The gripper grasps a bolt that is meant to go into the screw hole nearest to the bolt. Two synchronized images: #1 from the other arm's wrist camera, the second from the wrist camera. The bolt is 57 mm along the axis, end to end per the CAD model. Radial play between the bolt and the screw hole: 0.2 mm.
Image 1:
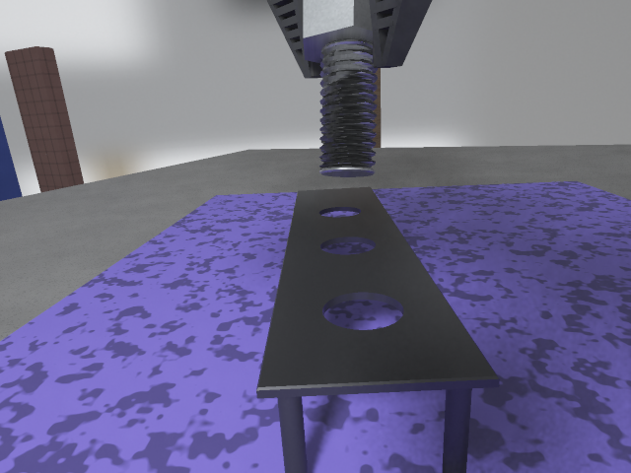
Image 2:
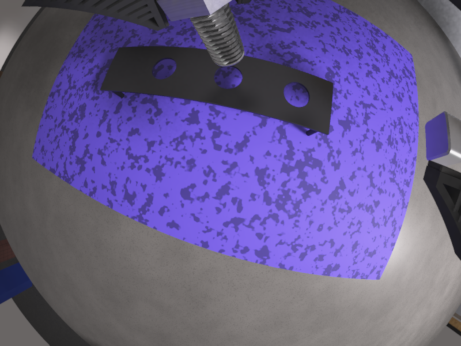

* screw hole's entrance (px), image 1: [347, 245]
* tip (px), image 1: [347, 174]
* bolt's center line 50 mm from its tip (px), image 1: [349, 28]
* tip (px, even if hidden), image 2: [228, 55]
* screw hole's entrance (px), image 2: [228, 76]
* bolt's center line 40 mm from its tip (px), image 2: [204, 2]
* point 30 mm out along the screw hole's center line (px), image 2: [227, 52]
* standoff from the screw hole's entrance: 26.3 mm
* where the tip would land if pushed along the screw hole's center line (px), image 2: [229, 76]
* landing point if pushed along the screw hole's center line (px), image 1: [349, 245]
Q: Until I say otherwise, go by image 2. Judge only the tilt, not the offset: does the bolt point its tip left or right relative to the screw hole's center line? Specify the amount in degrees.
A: right, 14 degrees
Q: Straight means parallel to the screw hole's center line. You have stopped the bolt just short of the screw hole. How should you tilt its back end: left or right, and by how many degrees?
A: Right, 14°
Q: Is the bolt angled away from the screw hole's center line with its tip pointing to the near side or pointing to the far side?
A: near side
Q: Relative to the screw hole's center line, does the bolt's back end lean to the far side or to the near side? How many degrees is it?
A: far side, 8 degrees
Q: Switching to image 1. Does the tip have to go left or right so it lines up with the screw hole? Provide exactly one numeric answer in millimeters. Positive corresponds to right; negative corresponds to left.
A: -0.7
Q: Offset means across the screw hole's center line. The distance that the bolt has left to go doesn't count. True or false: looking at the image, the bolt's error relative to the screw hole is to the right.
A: True
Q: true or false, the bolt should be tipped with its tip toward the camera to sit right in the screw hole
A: false
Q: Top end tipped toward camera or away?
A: away
